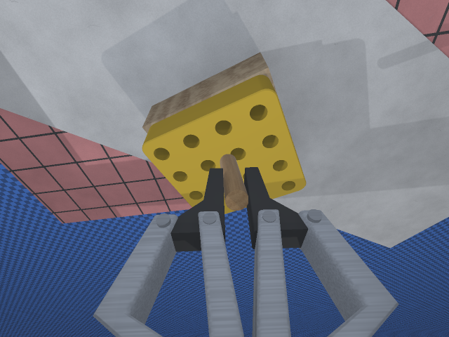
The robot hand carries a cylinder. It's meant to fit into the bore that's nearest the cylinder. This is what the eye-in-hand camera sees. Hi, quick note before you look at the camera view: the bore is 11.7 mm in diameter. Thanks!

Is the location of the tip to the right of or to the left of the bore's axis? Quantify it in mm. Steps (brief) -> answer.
Tip at [228, 161], bore at [223, 127]
Gap along the axis ≈ 38.2 mm
Pushed straight in, it lands at [225, 126]
Its miss has a component of 2.2 px right
Scale that way ≈ 1.46 px/mm
Offset = 2.2 / 1.46 = 1.5 mm
Final answer: Right, 1.5 mm
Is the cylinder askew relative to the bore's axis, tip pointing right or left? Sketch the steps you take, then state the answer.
Tip at [228, 161]
30 mm back along its center line: [233, 185]
If it were straight, that would be at [230, 203]
The difference has a component of 3.7 px right
At about 2.22 px/mm, that's 3.7 / 2.22 = 1.7 mm
Its back end leans asin(1.7 / 30) = 3° that way, so its tip points left
Final answer: Left
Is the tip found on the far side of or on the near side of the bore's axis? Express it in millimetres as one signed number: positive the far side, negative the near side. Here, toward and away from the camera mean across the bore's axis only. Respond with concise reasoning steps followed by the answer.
Tip at [228, 161], bore at [223, 127]
Gap along the axis ≈ 38.2 mm
Pushed straight in, it lands at [225, 126]
Its miss has a component of 1.5 px to the near side
Scale that way ≈ 1.27 px/mm
Offset = 1.5 / 1.27 = 1.2 mm
Final answer: -1.2
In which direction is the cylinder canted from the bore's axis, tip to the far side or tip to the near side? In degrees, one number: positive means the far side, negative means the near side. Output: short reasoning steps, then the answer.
Tip at [228, 161]
30 mm back along its center line: [233, 185]
If it were straight, that would be at [230, 203]
The difference has a component of 14.5 px to the near side
At about 1.5 px/mm, that's 14.5 / 1.5 = 9.7 mm
Its back end leans asin(9.7 / 30) = 19° that way, so its tip points to the far side
Final answer: 19
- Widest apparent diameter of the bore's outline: 17 px
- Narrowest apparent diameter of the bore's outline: 15 px
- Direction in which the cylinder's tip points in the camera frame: [-0.07, -0.38, 0.92]
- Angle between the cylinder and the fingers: 19 deg
